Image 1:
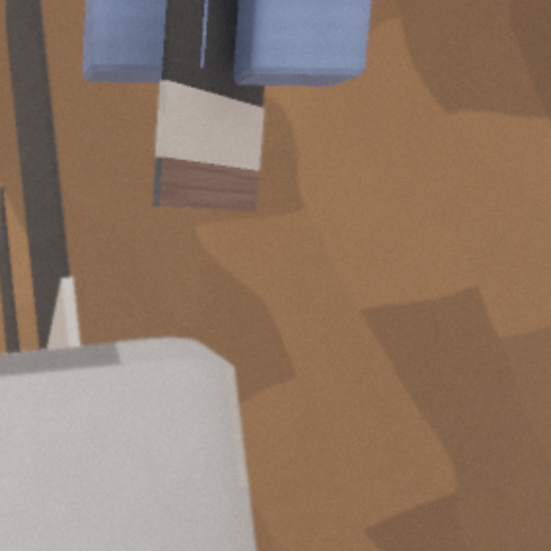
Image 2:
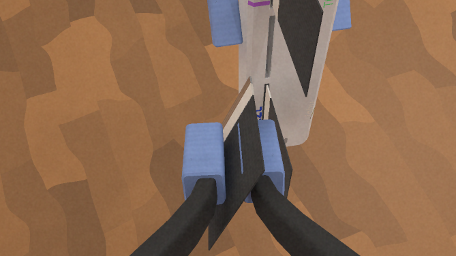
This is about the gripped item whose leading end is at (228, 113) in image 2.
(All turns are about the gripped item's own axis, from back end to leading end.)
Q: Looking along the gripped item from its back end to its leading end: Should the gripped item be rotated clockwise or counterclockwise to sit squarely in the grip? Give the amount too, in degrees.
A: counterclockwise, 29°
